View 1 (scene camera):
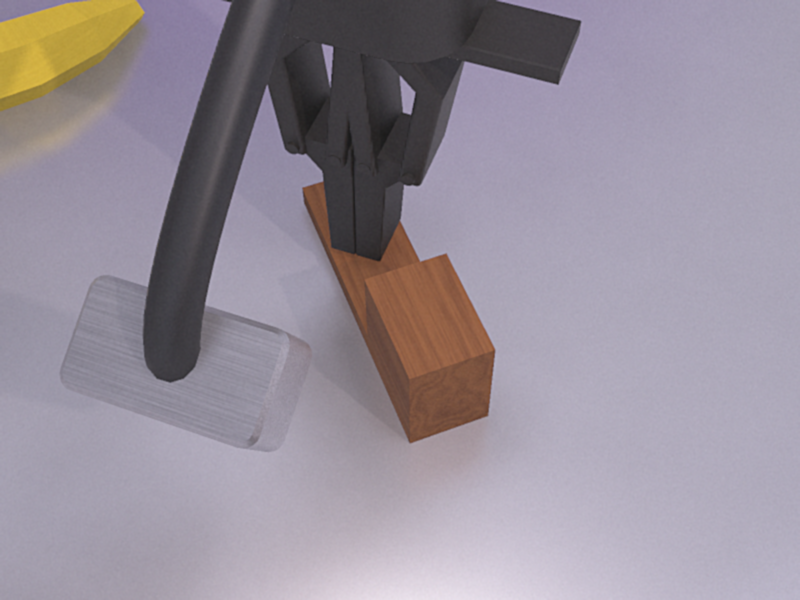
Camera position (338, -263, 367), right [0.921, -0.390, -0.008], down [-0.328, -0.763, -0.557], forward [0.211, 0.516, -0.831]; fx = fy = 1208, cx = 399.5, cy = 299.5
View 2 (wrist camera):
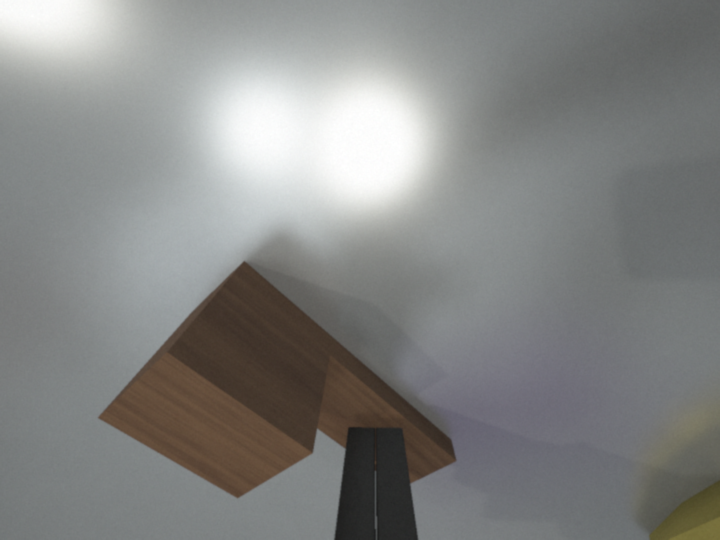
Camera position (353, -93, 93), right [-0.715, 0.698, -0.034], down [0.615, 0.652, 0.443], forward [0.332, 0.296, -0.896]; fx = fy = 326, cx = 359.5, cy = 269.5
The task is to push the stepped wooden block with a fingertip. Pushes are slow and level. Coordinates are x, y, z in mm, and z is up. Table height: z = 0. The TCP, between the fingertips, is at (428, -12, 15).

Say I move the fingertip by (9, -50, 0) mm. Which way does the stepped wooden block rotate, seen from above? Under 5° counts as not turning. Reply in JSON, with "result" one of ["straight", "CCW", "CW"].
{"result": "CW"}
